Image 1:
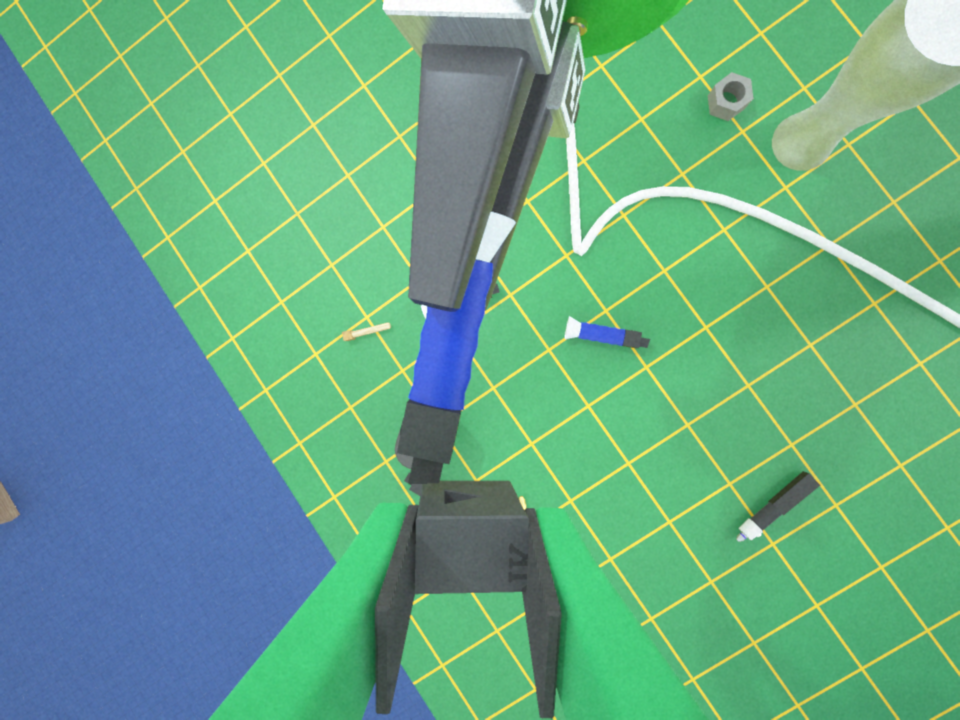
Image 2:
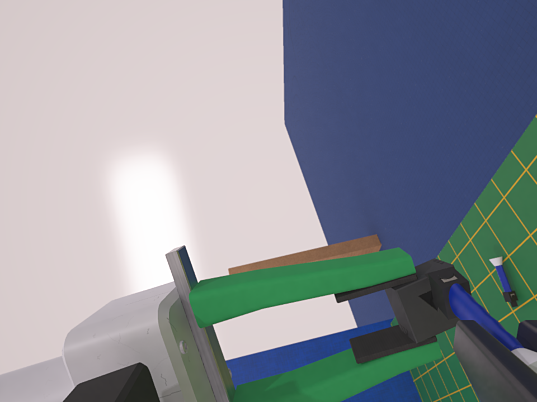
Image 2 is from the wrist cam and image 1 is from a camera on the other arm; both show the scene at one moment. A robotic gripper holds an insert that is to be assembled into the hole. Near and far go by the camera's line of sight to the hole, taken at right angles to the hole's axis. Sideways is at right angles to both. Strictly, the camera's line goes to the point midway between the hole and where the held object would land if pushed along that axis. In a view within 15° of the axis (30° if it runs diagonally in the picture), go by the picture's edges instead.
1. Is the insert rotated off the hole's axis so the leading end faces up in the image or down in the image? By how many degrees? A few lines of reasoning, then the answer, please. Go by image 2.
Leading end at (435, 276)
30 mm back along its center line: (474, 317)
If it were straight, that would be at (482, 297)
The difference has a component of 21.7 px down in the image
At about 3.2 px/mm, that's 21.7 / 3.2 = 6.8 mm
Its tail end leans asin(6.8 / 30) = 13° that way, so its leading end points up in the image
Answer: 13° up
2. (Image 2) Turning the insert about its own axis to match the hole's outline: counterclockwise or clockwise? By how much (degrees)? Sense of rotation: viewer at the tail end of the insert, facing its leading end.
5° counterclockwise
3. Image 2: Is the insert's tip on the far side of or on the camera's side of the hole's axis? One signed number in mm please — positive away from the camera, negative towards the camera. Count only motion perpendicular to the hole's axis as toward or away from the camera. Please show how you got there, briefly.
Image 2: leading end at (435, 276), hole at (432, 297)
Image 1: leading end at (420, 479), hole at (456, 496)
Let g be the gap along the axis, d the offset away from image 2's camera, and s the offset downward in image 2
s ≈ -7.9 mm
In image 2 it looks -2.8 mm out along the axis: 0.5 g + 0.87 d + 0.04 s = -2.8
In image 1 it looks 3.8 mm out along the axis: 0.95 g + 0.21 d - 0.23 s = 3.8
Solving: g = 3.1 mm, d = -4.6 mm
Answer: -4.6
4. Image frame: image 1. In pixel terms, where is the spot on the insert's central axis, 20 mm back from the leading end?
(436, 400)
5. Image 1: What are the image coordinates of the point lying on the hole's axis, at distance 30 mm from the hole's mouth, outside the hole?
(459, 368)
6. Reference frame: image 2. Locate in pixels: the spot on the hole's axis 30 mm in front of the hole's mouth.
(477, 323)
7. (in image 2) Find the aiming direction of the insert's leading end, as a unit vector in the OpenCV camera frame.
[0.00, -0.25, 0.97]
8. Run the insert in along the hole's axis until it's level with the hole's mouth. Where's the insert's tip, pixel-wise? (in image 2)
(431, 274)
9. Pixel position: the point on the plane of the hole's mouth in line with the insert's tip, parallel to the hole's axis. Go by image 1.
(420, 492)
